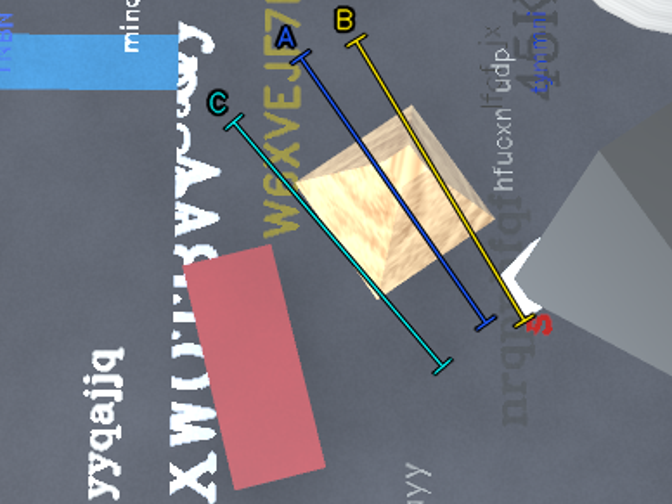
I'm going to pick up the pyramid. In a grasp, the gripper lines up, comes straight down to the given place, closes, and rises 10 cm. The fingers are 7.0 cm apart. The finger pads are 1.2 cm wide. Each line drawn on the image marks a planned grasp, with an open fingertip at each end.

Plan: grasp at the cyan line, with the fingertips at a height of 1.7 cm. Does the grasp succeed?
No
